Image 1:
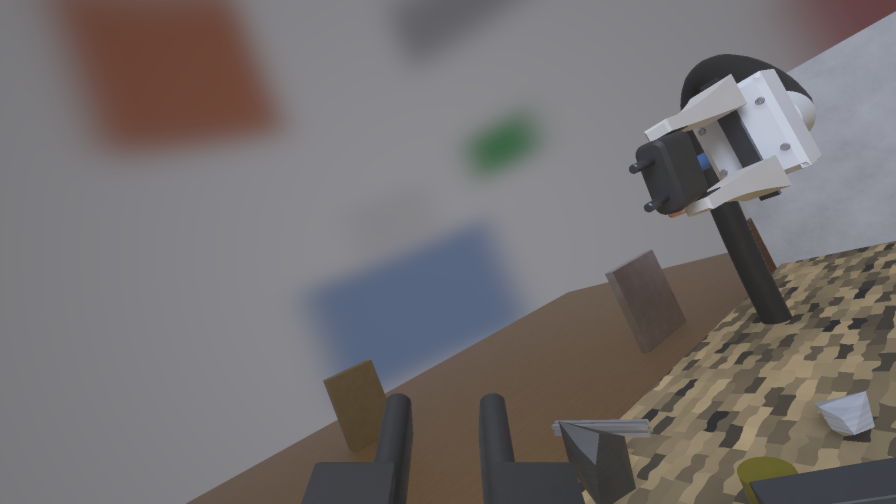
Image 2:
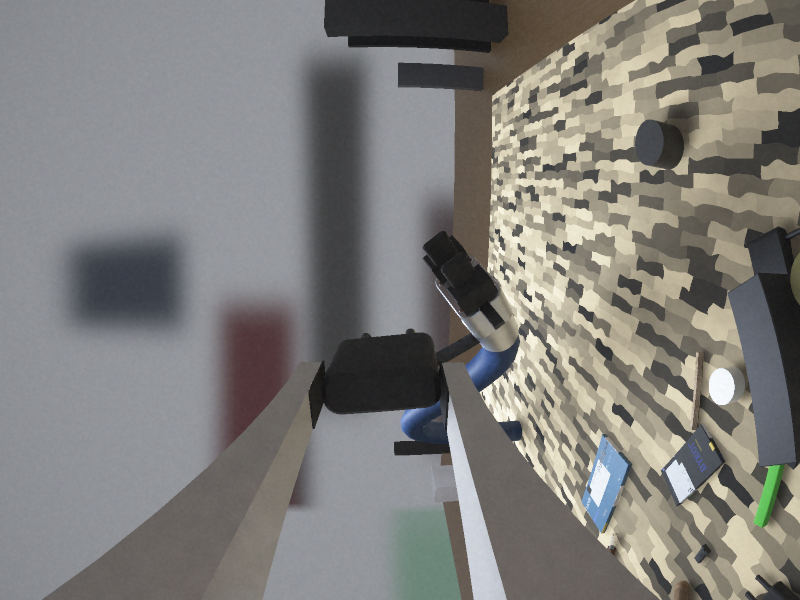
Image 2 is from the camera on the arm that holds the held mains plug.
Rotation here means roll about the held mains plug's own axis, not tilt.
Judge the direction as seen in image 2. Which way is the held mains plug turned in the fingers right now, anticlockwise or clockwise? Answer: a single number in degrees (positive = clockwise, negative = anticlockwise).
-6.6
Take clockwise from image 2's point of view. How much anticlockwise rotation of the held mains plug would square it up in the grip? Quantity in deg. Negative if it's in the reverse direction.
-6.6
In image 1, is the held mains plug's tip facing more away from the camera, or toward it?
Toward
